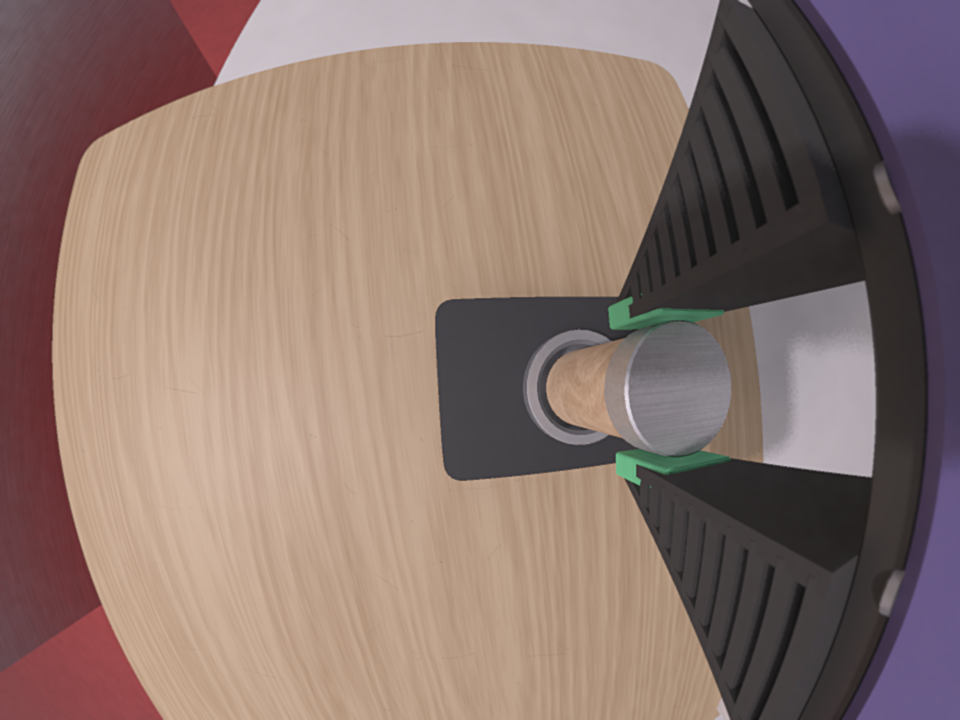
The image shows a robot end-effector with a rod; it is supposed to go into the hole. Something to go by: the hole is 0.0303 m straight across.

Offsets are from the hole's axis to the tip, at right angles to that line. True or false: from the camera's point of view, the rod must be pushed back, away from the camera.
True
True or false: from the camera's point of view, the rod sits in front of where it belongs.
True
